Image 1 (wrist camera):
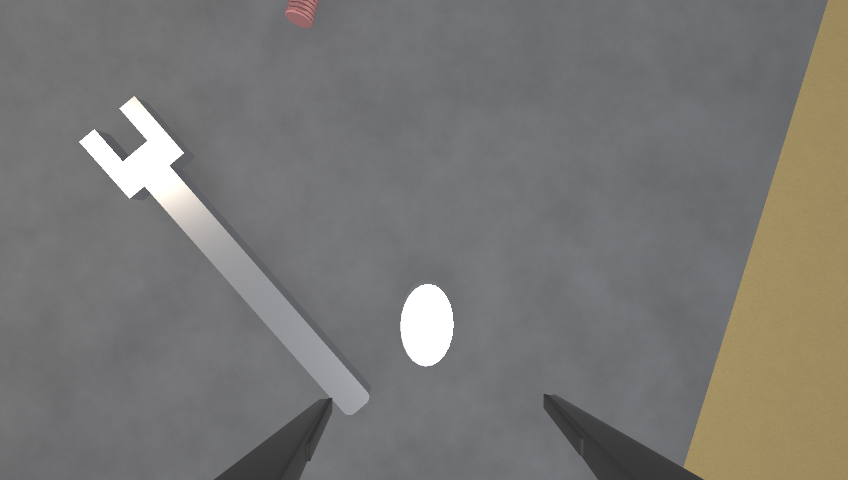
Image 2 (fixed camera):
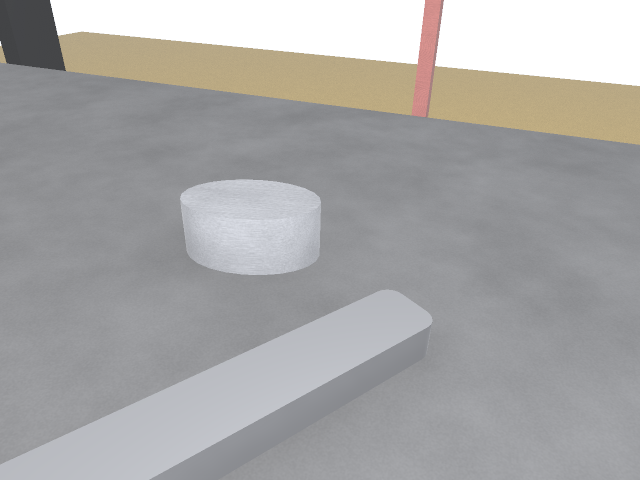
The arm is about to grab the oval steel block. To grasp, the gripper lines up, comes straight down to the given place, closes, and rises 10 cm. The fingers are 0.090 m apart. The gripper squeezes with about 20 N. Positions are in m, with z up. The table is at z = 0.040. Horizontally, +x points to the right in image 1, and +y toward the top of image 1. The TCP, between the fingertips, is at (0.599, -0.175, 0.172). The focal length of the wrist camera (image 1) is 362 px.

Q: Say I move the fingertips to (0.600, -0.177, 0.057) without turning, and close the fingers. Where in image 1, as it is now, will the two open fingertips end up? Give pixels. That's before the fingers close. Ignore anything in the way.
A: (367, 334) and (488, 332)

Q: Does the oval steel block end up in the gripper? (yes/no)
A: yes

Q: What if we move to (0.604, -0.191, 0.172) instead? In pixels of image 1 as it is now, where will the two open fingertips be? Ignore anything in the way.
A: (344, 441) and (554, 436)

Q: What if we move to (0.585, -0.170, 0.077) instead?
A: (341, 331) and (472, 330)

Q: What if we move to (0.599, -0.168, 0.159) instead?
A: (338, 374) and (532, 371)

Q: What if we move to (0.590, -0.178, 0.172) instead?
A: (310, 411) and (521, 407)

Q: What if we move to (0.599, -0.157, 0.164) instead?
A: (336, 355) and (536, 353)

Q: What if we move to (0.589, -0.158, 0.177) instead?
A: (303, 368) and (522, 364)
